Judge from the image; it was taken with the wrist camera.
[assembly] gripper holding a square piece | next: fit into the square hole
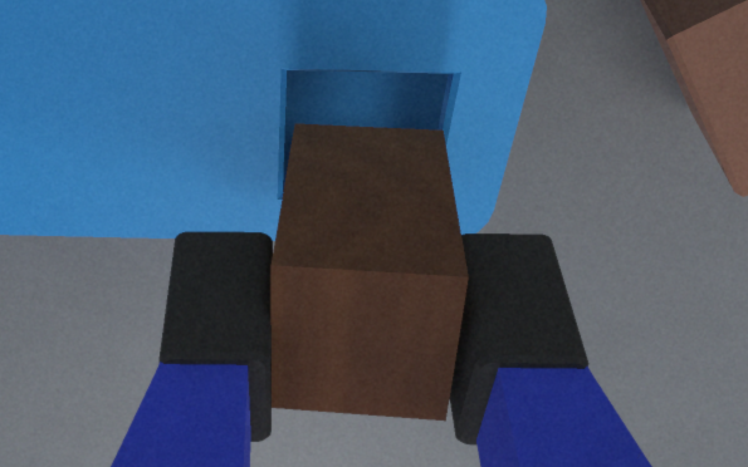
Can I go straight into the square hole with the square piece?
No. Swing the square piece's back end 3° right and 13° farther from the camera, pivoting on its tip. Shift the square piece 3.3 mm closer to the camera. Then guide it straight in.

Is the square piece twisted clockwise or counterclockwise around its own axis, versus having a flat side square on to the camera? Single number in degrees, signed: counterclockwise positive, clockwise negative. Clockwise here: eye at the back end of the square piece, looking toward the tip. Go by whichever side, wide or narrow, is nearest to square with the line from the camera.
-3
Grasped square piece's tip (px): [363, 190]
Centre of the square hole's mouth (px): [362, 140]
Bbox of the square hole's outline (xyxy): [282, 73, 454, 199]
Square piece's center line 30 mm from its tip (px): [362, 339]
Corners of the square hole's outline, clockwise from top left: [286, 73], [454, 77], [429, 199], [282, 195]
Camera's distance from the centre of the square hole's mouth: 11.5 cm
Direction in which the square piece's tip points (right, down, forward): [0.10, -0.53, 0.84]
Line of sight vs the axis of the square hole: 40°
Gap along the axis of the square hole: 6.3 mm
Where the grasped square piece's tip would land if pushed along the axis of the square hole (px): [361, 159]
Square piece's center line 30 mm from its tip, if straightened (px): [381, 384]
